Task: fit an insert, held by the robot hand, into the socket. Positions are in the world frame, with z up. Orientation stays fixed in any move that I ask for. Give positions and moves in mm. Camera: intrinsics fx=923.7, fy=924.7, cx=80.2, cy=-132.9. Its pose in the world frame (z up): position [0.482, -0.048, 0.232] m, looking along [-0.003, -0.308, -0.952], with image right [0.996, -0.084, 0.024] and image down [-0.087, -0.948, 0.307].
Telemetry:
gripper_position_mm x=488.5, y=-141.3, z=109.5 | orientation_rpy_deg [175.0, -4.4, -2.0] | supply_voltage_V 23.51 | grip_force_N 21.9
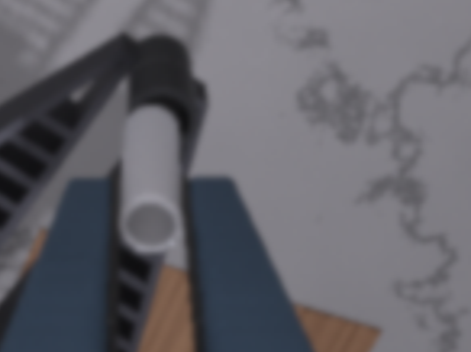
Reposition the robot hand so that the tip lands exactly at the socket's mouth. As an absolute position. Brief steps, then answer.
Now at x=488.5, y=-141.3, z=109.5
Move by x=2.2, y=1.6, z=-0.3
x: 488.5 + 2.2 = 490.7
y: -141.3 + 1.6 = -139.7
z: 109.5 - 0.3 = 109.2
=> x=490.7, y=-139.7, z=109.2
